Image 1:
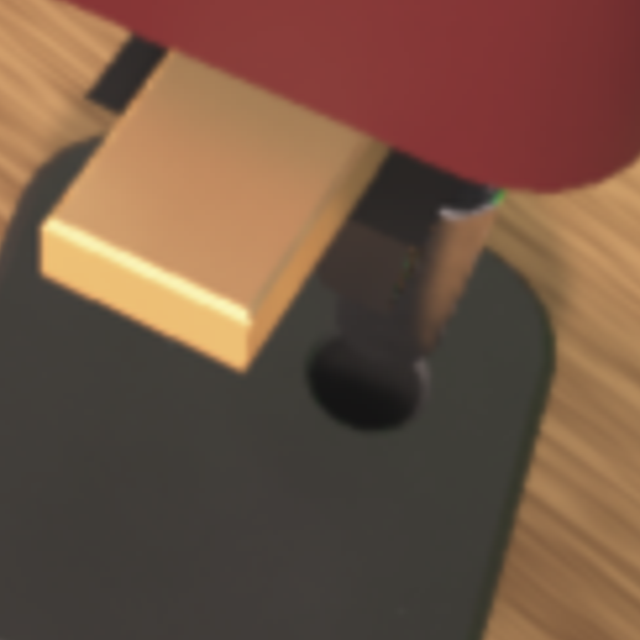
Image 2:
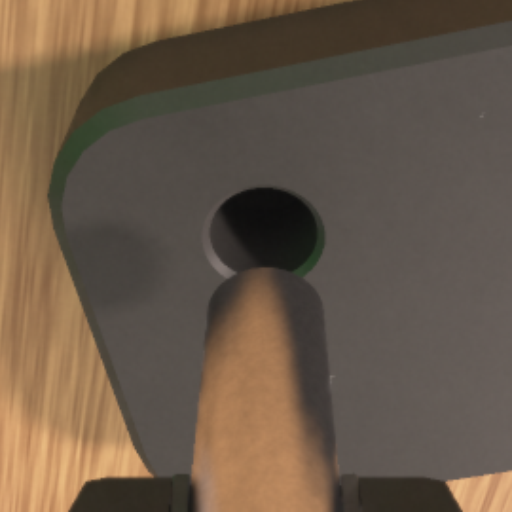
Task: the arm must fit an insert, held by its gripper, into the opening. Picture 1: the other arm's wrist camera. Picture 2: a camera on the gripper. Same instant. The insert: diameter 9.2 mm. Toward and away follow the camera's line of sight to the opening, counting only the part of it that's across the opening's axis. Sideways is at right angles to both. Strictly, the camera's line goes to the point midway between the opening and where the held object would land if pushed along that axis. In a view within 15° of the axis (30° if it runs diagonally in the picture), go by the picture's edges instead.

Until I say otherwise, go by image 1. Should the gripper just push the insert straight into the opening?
Yes. It's lined up and straight, so push it straight in.
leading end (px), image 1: (389, 317)
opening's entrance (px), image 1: (367, 377)
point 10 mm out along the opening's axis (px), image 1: (391, 319)
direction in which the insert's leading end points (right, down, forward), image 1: [-0.01, 0.58, 0.81]
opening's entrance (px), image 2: (263, 238)
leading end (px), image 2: (265, 316)
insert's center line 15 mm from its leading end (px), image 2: (265, 471)
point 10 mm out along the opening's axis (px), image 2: (263, 311)
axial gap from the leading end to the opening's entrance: 10.4 mm
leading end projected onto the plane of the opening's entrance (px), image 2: (265, 239)
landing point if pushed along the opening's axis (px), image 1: (365, 377)
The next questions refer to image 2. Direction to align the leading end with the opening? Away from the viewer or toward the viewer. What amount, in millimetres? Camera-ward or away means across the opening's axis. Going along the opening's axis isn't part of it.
toward, 0.2 mm
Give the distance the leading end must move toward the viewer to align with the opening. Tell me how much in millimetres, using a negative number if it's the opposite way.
0.2
